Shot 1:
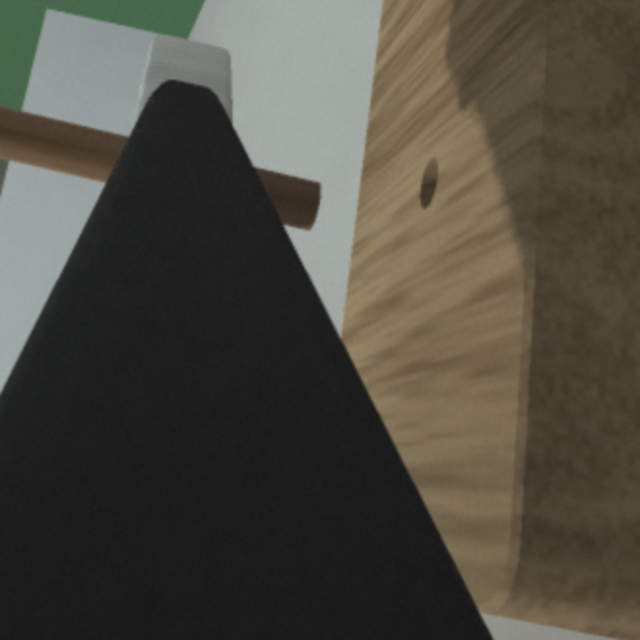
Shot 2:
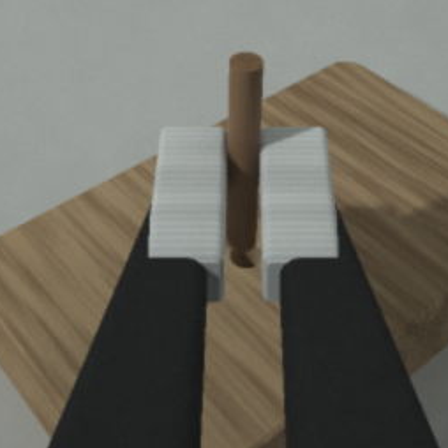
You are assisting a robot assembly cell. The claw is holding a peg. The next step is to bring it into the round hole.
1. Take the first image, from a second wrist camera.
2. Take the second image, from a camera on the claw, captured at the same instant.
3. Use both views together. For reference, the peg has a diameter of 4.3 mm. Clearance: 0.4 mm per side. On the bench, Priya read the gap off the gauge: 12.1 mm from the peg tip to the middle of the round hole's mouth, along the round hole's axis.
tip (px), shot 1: [314, 206]
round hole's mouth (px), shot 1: [429, 182]
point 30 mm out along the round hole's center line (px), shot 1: [123, 116]
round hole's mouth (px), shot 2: [246, 255]
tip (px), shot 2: [241, 240]
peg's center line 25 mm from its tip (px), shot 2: [245, 91]
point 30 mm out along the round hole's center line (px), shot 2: [246, 93]
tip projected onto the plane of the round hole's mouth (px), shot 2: [241, 304]
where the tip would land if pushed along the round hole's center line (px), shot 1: [446, 235]

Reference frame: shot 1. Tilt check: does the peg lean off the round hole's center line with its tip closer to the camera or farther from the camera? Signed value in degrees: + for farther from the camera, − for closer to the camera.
+1

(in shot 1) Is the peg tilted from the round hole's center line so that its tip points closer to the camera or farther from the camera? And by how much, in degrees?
farther, 1°

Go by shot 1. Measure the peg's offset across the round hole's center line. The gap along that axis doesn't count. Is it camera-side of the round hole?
Yes.

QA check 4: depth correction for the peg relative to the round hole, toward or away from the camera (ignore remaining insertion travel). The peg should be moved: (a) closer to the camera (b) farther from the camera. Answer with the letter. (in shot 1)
b

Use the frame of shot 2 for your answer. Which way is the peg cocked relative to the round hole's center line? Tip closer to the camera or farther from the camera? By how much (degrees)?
0°
